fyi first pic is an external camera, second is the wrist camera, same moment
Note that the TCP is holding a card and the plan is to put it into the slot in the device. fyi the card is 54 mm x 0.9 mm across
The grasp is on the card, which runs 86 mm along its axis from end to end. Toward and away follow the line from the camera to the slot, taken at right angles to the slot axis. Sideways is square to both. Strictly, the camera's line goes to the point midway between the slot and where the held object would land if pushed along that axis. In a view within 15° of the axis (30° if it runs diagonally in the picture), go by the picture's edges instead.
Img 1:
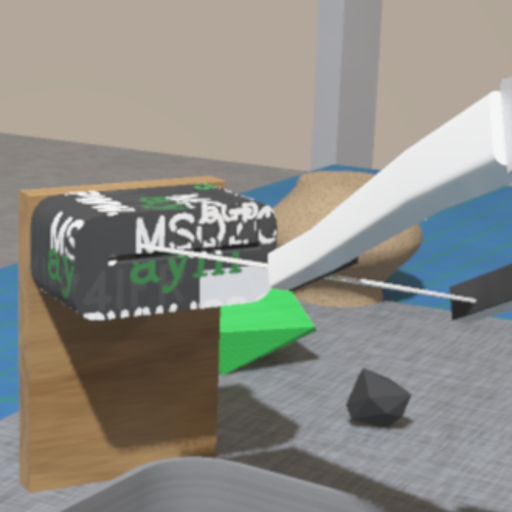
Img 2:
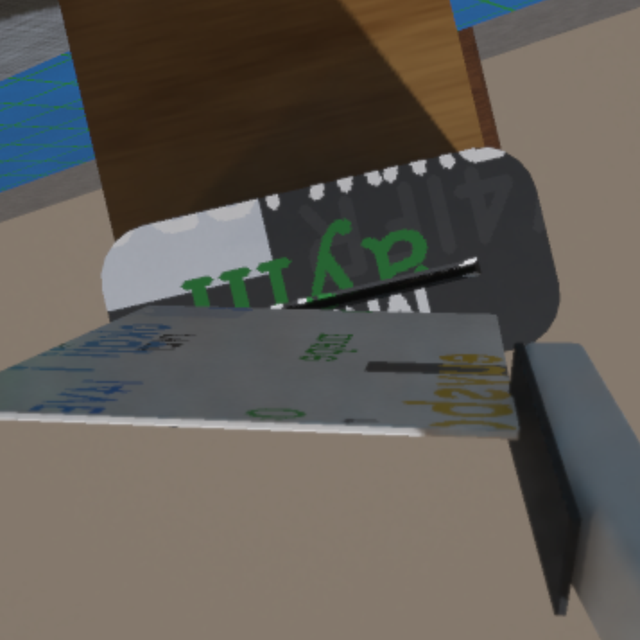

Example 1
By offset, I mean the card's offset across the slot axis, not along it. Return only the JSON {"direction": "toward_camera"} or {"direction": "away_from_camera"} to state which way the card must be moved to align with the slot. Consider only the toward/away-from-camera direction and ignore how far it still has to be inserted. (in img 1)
{"direction": "away_from_camera"}
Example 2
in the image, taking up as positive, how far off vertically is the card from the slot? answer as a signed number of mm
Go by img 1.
+1 mm
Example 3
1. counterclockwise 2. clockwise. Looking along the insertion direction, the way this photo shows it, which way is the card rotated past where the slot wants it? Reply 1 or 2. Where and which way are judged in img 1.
2
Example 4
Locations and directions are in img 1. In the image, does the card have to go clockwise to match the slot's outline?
No.
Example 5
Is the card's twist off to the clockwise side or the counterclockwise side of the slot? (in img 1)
clockwise
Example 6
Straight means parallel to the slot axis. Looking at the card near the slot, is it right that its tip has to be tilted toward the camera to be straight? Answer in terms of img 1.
No
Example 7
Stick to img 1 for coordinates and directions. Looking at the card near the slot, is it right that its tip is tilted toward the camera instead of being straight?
Yes
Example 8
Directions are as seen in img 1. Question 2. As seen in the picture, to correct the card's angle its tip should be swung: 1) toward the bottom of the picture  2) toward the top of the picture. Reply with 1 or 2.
2
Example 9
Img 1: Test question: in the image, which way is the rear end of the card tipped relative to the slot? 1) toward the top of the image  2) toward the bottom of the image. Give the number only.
1
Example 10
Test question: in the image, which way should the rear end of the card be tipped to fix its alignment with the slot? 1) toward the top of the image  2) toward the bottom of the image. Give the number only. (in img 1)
2
